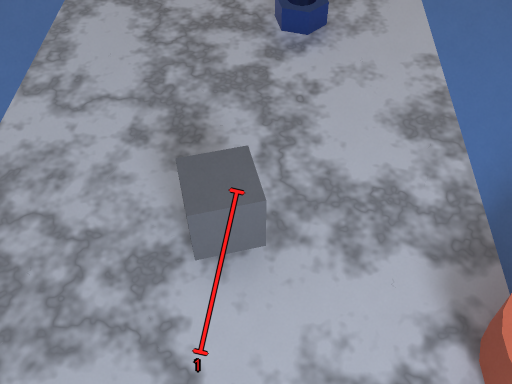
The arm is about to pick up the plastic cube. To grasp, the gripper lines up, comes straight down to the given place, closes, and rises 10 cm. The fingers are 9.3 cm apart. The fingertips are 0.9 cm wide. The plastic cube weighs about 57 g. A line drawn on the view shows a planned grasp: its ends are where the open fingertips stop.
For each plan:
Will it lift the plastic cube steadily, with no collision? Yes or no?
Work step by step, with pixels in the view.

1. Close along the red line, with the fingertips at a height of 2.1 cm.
Open fingertips: (200, 352) and (236, 191)
Way in: a finger hits the plastic cube at (242, 167).
Answer: No
